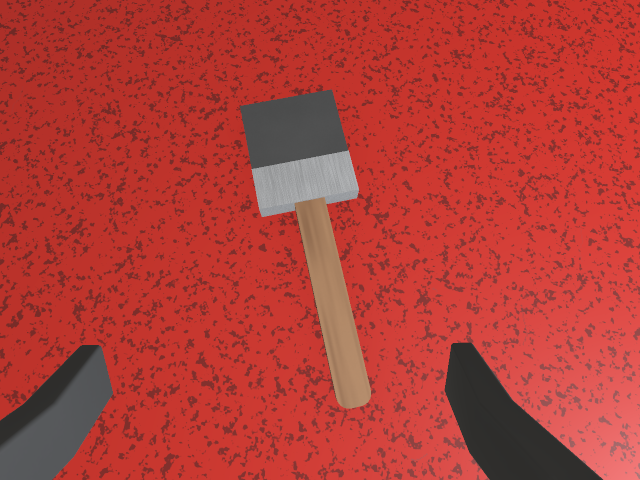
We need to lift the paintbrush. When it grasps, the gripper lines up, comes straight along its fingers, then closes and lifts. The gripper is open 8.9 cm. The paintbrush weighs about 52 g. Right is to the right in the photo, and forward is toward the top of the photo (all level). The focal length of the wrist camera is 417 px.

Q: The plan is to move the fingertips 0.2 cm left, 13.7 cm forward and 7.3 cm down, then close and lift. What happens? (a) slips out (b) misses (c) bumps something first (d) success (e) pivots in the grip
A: b
